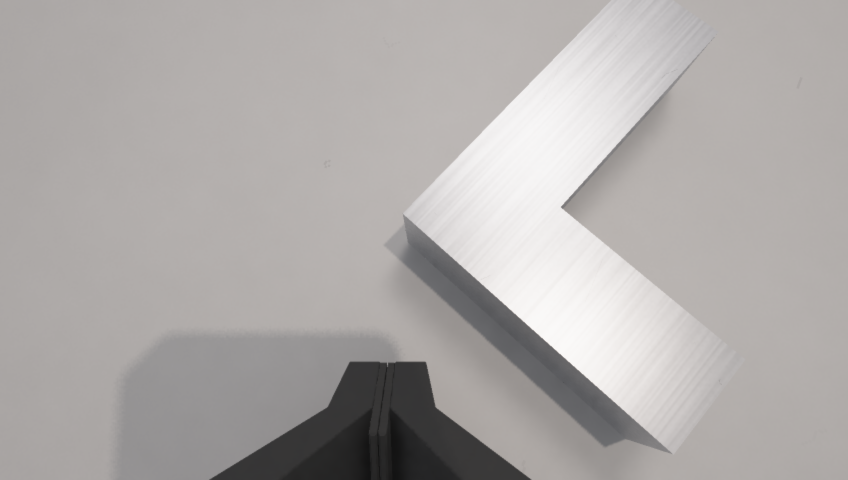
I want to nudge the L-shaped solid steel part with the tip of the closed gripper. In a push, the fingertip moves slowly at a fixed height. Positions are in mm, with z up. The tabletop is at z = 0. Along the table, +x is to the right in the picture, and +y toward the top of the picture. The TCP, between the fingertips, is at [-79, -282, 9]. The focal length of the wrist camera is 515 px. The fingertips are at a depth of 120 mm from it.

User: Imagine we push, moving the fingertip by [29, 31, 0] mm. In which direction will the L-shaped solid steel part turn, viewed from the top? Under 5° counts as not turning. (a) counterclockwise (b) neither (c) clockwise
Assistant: b

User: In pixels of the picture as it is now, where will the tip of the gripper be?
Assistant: [508, 270]
